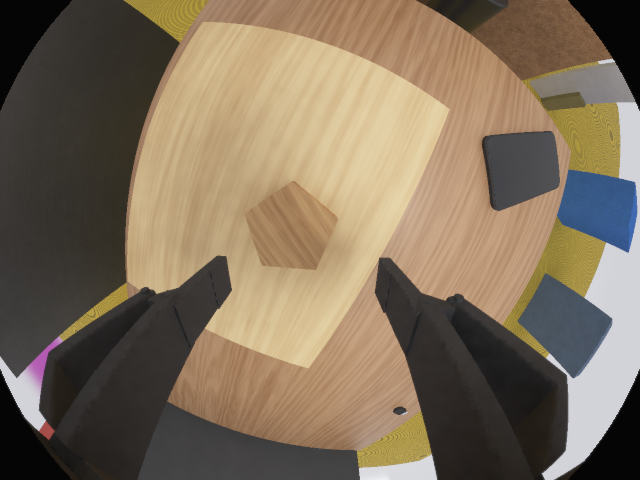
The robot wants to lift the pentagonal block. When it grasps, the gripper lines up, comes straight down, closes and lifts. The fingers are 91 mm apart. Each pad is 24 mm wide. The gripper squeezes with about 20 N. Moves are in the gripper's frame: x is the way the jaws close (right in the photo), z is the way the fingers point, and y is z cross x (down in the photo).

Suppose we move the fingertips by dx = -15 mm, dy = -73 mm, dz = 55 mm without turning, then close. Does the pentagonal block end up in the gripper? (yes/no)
no

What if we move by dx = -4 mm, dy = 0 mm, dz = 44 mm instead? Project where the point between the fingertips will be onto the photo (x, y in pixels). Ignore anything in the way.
(300, 250)

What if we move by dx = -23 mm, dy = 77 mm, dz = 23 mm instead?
(279, 341)

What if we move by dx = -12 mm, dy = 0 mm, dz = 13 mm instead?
(284, 266)

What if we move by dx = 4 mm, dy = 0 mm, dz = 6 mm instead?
(307, 271)
